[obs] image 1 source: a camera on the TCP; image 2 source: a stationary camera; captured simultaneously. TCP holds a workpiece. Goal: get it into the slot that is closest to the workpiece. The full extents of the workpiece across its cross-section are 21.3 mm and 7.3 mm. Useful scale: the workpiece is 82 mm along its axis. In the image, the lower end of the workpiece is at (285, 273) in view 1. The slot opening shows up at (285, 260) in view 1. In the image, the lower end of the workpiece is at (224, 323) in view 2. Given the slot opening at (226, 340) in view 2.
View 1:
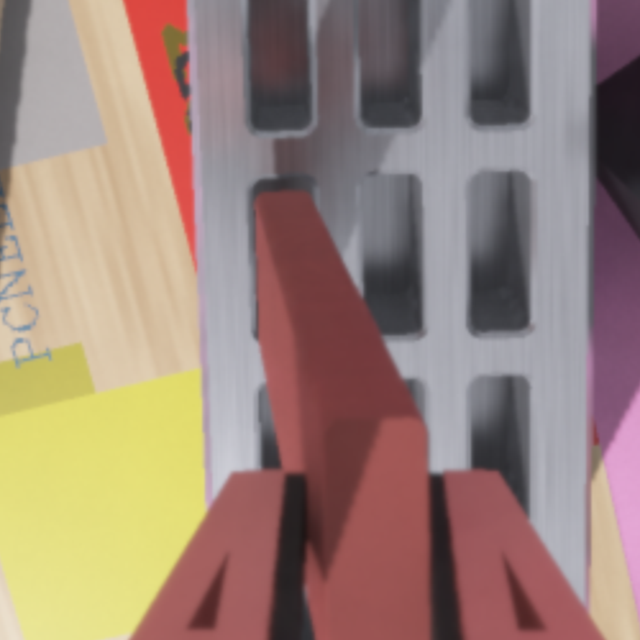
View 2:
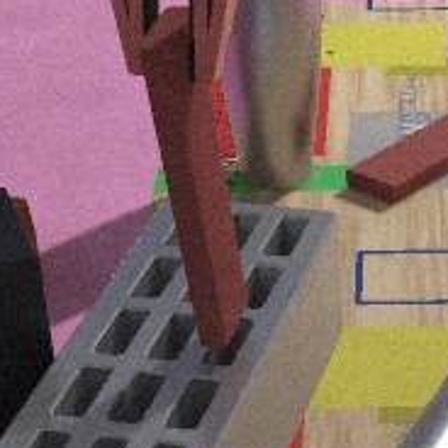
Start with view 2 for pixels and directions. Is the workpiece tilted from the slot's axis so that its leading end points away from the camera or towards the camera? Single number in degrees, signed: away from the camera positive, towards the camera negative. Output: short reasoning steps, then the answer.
If it were straight, the workpiece would be seen about 58° from end-on
It's seen about 56° from end-on
Its tail end leans 58 - 56 = 2° towards the camera, so its leading end points away from the camera
Final answer: 2
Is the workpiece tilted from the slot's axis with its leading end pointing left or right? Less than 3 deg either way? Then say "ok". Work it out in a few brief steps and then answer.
Leading end at (224, 323)
50 mm back along its center line: (191, 152)
If it were straight, that would be at (208, 146)
The difference has a component of 18.2 px left
At about 4.2 px/mm, that's 18.2 / 4.2 = 4.3 mm
Its tail end leans asin(4.3 / 50) = 5° that way, so its leading end points right
Final answer: right
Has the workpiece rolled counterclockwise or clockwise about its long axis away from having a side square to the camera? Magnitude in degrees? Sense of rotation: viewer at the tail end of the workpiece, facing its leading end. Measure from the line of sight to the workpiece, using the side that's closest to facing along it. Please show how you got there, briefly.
Across its leading end, its midline runs from (211, 322) to (238, 324)
Square to the camera, that would run from (210, 326) to (238, 320)
So it's rolled about 23° clockwise
Final answer: 23 deg clockwise
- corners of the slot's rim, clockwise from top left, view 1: (251, 179), (313, 177), (317, 339), (256, 341)
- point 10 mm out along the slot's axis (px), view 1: (285, 285)
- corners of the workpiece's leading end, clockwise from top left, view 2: (223, 299), (249, 300), (226, 348), (199, 347)
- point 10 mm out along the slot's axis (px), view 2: (223, 307)
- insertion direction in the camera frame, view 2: [0.02, 0.81, 0.59]
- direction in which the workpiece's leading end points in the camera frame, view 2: [0.10, 0.77, 0.63]
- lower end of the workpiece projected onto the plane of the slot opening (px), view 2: (226, 340)
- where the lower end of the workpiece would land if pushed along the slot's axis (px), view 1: (285, 260)
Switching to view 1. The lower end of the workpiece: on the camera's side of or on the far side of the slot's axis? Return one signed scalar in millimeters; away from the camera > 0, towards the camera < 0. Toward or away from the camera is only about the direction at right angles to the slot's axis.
0.0
